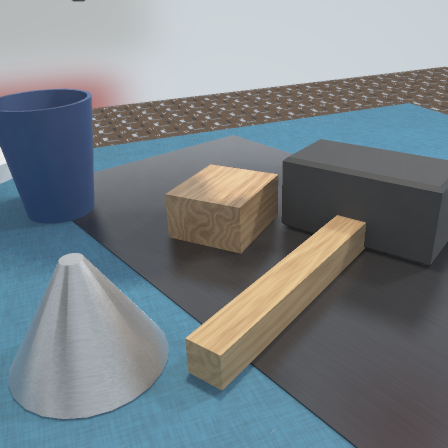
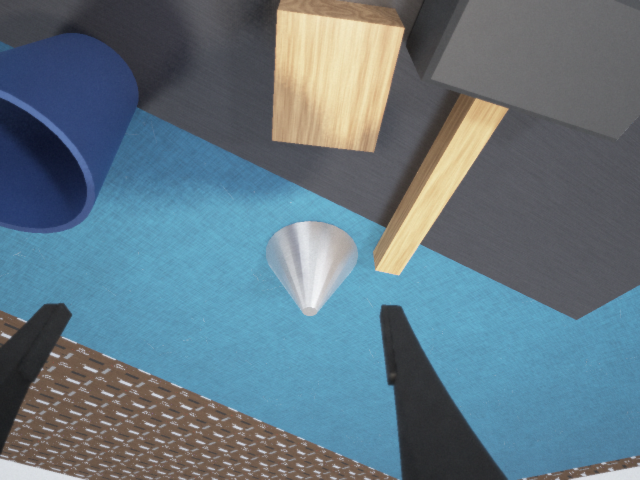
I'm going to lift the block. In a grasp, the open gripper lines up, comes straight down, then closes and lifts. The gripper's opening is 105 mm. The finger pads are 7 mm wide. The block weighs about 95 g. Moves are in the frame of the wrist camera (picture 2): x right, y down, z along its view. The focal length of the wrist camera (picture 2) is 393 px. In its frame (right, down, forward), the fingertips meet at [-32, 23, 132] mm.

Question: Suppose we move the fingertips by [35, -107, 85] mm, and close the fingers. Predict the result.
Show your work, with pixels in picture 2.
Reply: Open fingertips: [229, 88] and [419, 88]
Their height above the table: 33 mm
Way in: clear.
The fingers overlap it by 3 mm from their tips.
Width at the pads: 63 mm
Once gripped, the pads press on it about 5° from head-on.
Weight: about 95 g
Center of mass: [331, 77], 1 mm horizontally from the middle of where it's gripped
The pads can hold that.
Answer: It's held firmly, and lifts cleanly.

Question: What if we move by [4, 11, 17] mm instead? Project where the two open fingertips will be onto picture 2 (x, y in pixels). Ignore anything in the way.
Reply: [107, 328] and [384, 330]
